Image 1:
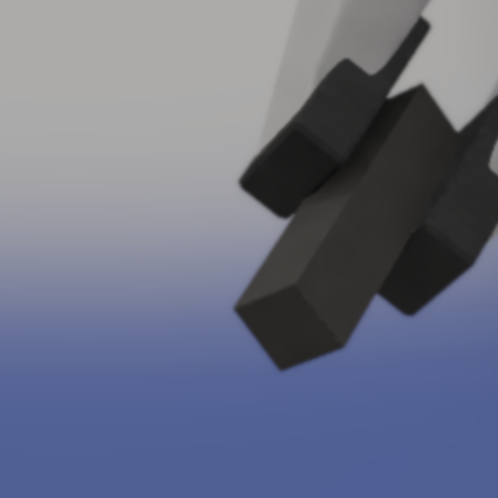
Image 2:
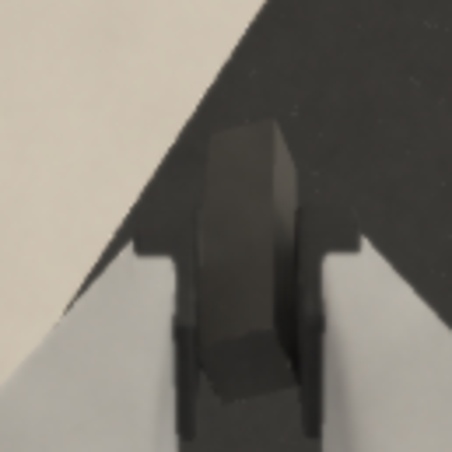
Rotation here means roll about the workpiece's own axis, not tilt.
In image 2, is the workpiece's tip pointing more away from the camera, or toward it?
away
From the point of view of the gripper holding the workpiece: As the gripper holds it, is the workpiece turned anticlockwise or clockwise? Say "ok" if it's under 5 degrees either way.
anticlockwise
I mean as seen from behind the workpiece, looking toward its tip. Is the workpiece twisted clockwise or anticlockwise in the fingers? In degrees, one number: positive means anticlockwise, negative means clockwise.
19
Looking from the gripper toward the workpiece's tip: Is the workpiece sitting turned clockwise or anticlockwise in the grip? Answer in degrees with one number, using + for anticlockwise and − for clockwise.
19
